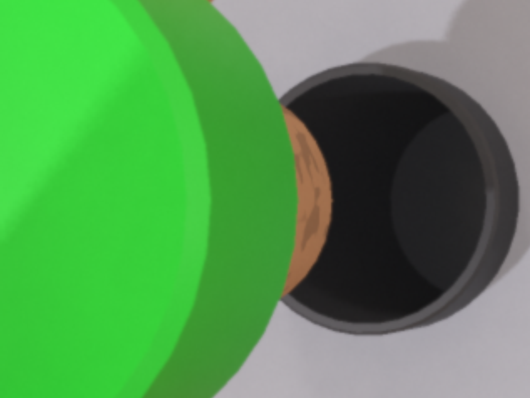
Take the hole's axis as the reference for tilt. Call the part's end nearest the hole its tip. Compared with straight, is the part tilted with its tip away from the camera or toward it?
It's tilted with its tip away from the camera.
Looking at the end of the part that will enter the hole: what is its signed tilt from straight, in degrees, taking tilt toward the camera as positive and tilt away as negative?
-4°
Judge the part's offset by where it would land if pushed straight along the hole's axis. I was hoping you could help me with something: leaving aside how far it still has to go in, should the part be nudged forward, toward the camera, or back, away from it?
forward
